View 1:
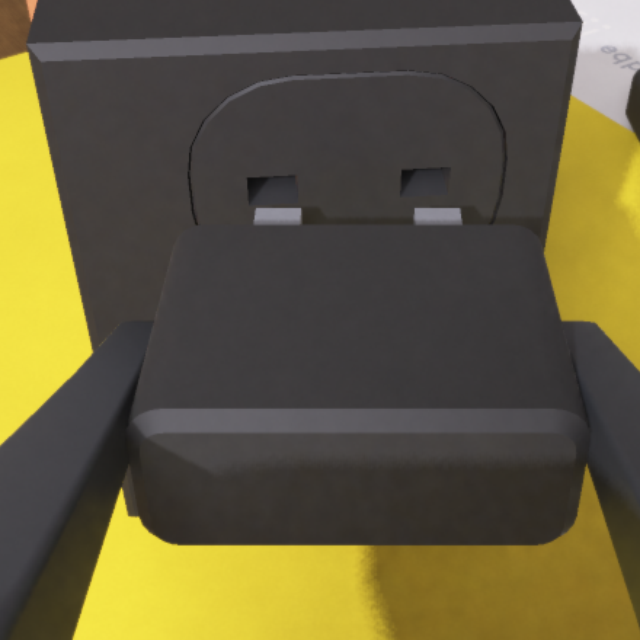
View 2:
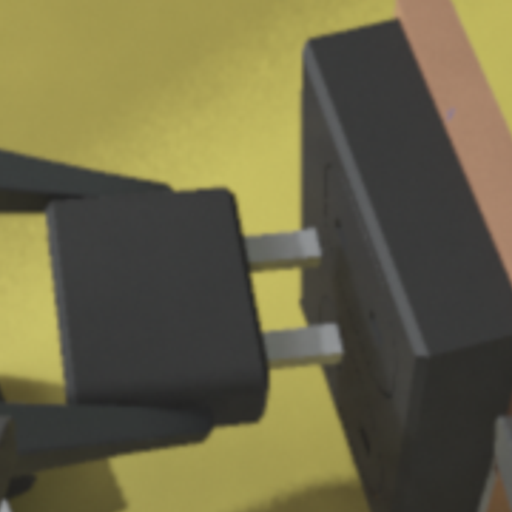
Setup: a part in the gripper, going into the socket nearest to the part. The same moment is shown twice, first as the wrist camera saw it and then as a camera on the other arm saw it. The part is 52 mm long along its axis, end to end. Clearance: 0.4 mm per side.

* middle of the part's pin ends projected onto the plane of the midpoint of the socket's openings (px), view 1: (353, 193)
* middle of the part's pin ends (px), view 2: (329, 294)
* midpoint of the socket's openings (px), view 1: (349, 186)
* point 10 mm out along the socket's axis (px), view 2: (308, 293)
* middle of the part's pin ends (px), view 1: (357, 218)
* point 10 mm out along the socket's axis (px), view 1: (357, 228)
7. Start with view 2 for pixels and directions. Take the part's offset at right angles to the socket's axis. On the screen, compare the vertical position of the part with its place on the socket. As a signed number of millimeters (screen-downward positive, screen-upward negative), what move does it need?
-1.1 mm
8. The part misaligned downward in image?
Yes
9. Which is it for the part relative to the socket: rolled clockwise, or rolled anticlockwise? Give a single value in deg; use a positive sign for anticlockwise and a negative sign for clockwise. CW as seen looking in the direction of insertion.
0
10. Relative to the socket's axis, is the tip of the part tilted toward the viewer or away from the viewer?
away
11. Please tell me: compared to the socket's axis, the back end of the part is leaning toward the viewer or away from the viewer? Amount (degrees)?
toward, 2°
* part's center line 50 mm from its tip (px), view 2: (70, 320)
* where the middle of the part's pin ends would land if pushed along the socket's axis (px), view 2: (359, 287)
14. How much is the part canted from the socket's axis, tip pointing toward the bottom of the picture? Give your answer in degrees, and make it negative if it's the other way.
8
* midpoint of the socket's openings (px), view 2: (358, 281)
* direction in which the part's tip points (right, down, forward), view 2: [0.98, -0.11, 0.14]
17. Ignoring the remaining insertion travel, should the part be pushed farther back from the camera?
No.
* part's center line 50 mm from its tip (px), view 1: (357, 473)
